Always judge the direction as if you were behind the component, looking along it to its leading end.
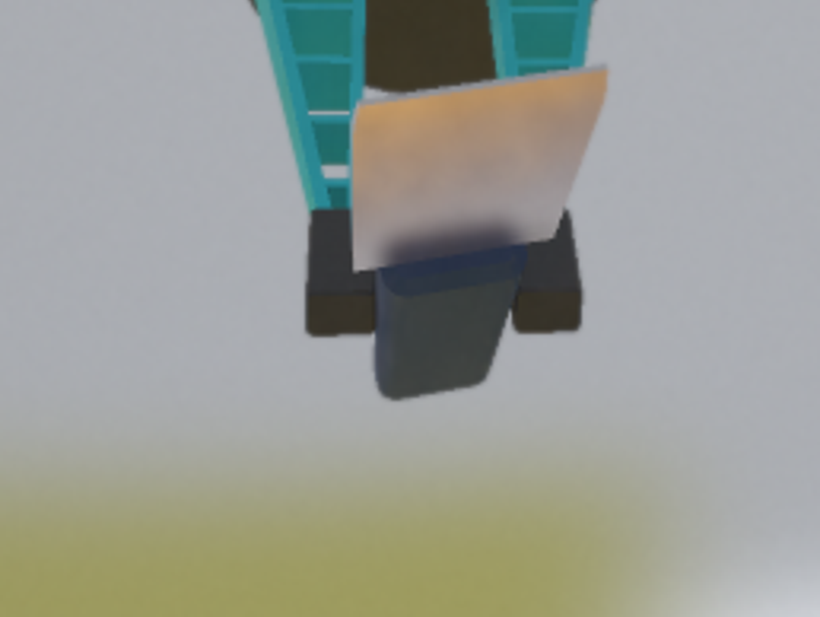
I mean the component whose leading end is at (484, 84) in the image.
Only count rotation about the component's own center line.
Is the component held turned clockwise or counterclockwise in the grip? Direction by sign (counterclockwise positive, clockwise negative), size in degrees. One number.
-9
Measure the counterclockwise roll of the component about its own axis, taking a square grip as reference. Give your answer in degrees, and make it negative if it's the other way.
-9
